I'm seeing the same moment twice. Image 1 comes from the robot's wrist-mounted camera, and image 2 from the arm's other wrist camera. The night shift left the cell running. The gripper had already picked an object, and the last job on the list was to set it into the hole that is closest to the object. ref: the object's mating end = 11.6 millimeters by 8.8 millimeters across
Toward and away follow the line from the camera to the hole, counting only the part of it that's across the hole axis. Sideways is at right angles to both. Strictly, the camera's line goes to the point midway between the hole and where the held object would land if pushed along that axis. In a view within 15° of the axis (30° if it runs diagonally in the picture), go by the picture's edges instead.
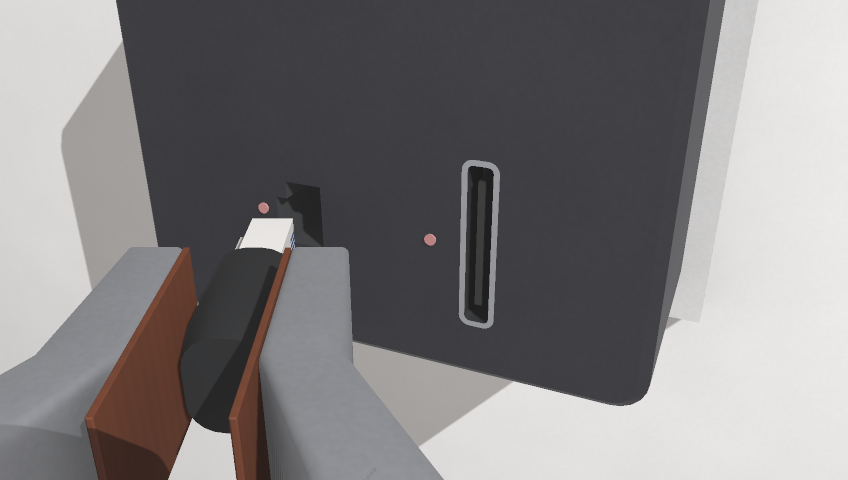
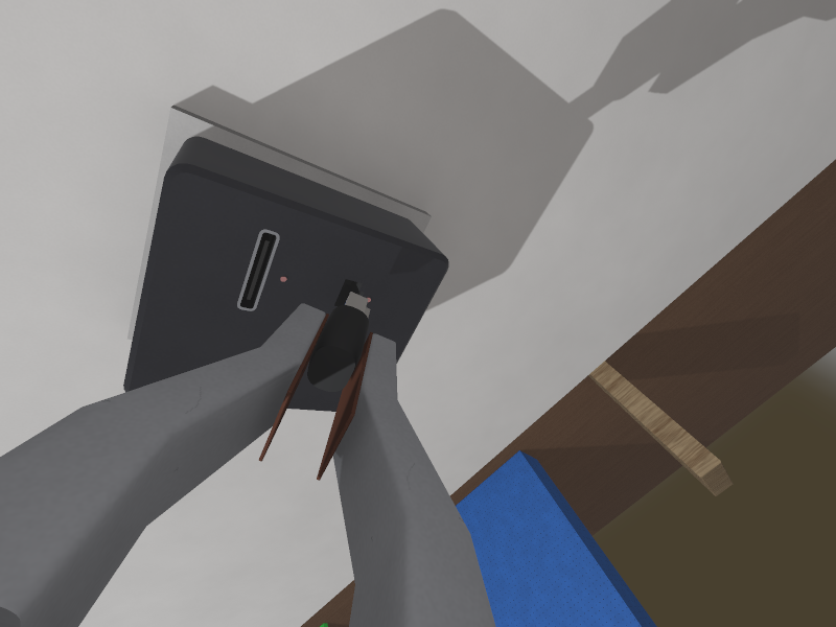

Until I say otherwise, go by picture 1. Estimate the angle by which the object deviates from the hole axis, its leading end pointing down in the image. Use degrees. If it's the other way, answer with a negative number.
-14

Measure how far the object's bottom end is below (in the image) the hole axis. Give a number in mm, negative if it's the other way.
1.5

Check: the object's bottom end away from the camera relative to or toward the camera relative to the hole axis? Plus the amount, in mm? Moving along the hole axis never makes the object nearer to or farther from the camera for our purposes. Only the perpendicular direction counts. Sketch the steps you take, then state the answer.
Picture 1: leading end at [275, 249], hole at [304, 215]
Picture 2: leading end at [353, 308], hole at [348, 294]
Let g be the gap along the axis, d the offset away from picture 1's camera, and s the offset downward in picture 1
s ≈ 1.5 mm
In picture 1 it looks 7.3 mm out along the axis: 0.64 g + 0.77 d - 0.01 s = 7.3
In picture 2 it looks -0.3 mm across the axis (right is positive): 1.0 d - 0.01 s = -0.3
Solving: g = 11.8 mm, d = -0.3 mm
=> 0.3 mm toward

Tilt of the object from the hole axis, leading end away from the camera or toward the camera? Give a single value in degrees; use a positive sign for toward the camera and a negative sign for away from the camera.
-18
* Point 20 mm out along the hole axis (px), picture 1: [240, 265]
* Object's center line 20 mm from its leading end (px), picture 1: [253, 312]
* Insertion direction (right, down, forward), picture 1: [0.39, -0.42, 0.82]
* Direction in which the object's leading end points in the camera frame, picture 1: [0.00, -0.44, 0.90]
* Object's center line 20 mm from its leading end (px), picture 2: [343, 336]
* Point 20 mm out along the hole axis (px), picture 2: [361, 324]
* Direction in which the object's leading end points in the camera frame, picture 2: [0.00, -0.44, 0.90]
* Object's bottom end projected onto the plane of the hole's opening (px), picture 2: [346, 291]
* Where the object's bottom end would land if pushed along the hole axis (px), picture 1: [310, 220]

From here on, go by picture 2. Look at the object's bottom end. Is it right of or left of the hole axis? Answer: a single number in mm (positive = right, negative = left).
-0.3
